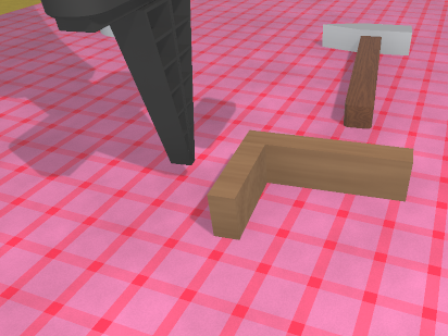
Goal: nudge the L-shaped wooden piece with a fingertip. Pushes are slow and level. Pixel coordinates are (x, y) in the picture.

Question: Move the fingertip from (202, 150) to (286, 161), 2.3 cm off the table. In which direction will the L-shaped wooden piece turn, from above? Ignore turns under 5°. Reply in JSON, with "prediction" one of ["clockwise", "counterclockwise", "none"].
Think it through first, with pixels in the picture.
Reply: In the picture, it goes mostly right.
The center of mass is at (297, 172). Projected to the push's height, it's at (297, 162).
The push's line passes through the center of mass.
Pushing right, through the center of mass, slides it with almost no turn.
Answer: {"prediction": "none"}
